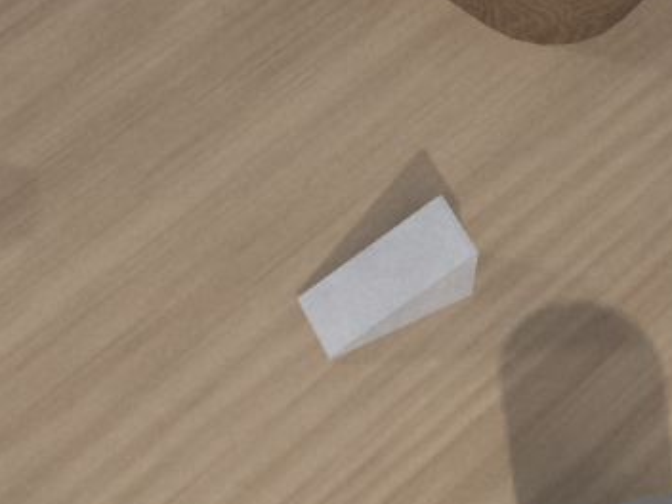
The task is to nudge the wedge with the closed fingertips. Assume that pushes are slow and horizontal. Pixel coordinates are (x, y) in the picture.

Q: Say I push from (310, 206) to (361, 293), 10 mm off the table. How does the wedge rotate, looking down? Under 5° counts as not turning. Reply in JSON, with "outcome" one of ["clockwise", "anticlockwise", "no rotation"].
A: {"outcome": "anticlockwise"}
